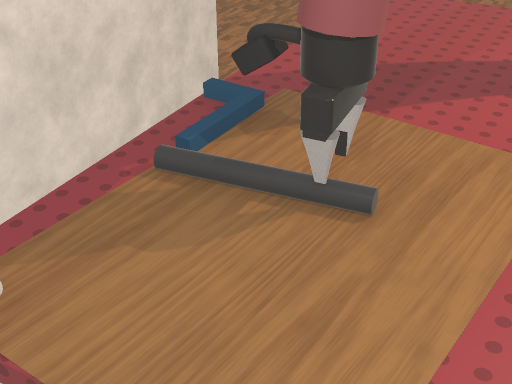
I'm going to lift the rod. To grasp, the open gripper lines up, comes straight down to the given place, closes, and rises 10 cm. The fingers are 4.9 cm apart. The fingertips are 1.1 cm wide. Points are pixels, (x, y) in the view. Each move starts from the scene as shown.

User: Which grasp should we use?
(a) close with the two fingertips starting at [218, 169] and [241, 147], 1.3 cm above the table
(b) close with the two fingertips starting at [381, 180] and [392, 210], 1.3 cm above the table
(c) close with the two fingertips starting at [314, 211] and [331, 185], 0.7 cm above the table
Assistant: (c)

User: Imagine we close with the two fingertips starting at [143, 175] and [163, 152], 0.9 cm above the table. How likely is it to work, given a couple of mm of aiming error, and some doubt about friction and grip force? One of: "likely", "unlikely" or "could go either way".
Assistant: could go either way

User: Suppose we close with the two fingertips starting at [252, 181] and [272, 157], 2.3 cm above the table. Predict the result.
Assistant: It slips out of the fingers as they lift.

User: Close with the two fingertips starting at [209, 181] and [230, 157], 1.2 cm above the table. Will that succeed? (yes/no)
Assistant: yes

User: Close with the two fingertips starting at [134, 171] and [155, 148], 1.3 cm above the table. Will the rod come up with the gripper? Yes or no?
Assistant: No

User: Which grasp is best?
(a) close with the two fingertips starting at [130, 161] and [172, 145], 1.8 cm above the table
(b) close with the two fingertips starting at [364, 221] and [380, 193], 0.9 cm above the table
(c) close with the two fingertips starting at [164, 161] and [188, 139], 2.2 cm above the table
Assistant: (b)

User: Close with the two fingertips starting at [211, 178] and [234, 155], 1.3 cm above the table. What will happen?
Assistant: It's held firmly, and lifts cleanly.

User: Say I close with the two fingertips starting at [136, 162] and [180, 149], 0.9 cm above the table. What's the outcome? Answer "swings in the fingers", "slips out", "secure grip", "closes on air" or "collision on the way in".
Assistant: collision on the way in
